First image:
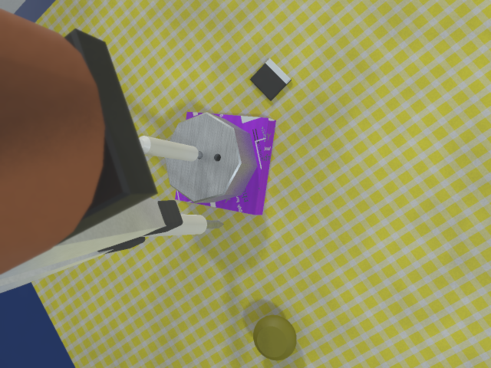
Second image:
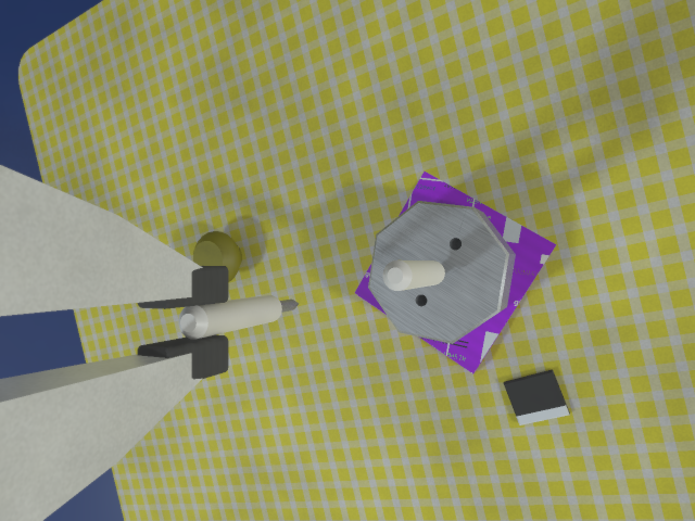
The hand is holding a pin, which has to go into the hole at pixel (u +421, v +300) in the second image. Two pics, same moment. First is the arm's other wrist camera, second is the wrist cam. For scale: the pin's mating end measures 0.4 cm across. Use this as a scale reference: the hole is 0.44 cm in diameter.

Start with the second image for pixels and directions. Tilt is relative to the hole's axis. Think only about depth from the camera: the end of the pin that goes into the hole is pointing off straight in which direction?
Away from the camera
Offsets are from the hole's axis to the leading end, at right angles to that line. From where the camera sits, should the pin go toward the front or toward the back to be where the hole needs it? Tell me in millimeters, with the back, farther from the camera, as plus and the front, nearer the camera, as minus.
-39 mm
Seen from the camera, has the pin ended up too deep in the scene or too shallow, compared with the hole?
Too deep
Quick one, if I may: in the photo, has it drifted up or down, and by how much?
Up, 7 mm
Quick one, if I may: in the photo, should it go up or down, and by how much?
Down, 7 mm
